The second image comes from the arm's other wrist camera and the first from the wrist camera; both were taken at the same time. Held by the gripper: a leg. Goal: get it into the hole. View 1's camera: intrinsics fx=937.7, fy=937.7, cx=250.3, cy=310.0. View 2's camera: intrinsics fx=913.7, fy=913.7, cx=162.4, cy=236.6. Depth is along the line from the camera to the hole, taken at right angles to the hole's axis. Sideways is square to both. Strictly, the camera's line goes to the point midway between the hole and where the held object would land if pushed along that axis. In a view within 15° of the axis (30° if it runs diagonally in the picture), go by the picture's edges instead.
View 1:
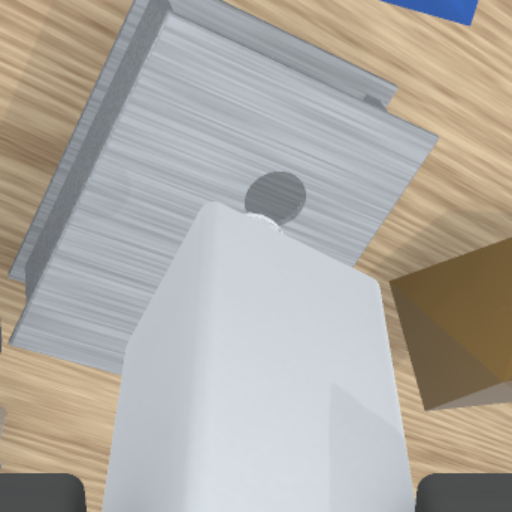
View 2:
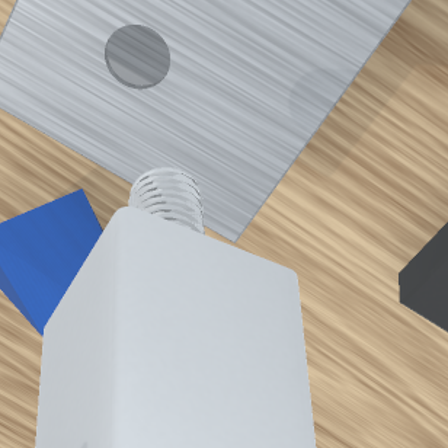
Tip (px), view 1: [250, 245]
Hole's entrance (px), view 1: [275, 199]
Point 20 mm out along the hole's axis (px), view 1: [305, 265]
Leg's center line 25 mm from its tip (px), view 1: [250, 337]
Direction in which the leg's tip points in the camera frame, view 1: [0.00, -0.48, 0.88]
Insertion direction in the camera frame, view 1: [-0.21, -0.59, 0.78]
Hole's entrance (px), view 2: [137, 57]
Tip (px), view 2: [165, 195]
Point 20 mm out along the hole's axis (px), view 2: [104, 109]
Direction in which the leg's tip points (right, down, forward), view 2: [-0.01, -0.65, 0.76]
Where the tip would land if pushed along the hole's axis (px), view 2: [199, 115]
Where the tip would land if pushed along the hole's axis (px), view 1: [216, 156]

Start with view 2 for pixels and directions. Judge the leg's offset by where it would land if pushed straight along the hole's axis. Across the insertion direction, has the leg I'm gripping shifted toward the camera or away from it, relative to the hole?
It has shifted away from the camera.

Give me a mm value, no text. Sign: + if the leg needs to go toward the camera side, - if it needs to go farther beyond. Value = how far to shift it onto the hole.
4

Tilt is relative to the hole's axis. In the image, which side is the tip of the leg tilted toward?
Left

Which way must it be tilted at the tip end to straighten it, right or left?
right

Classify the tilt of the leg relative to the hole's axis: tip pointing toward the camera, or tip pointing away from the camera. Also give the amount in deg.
2 degrees toward

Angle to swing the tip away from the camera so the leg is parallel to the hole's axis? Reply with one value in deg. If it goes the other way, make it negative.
2

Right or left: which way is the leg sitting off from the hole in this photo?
right

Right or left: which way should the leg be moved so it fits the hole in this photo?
left

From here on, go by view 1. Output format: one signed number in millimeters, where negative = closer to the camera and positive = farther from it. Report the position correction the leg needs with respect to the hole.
12

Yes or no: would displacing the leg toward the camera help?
No
